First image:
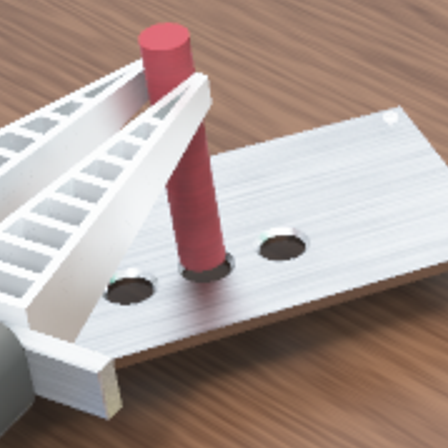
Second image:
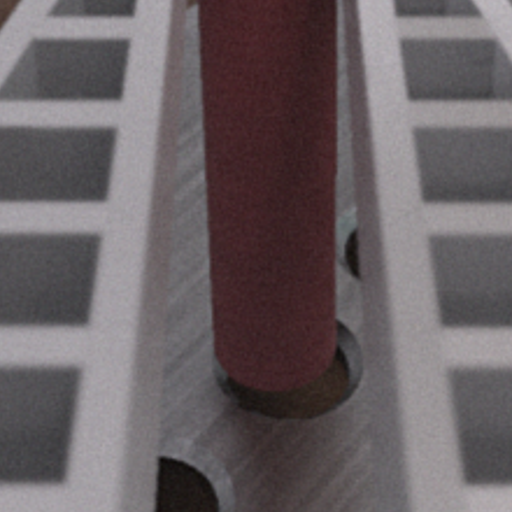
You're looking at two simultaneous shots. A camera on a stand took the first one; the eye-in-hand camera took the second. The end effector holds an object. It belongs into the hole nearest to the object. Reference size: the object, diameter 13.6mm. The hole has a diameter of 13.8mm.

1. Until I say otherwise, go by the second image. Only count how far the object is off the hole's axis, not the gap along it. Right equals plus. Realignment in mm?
1 mm
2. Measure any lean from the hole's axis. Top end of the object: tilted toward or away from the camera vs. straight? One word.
toward
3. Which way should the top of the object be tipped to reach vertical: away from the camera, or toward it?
away
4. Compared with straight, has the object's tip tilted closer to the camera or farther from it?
Farther from the camera.
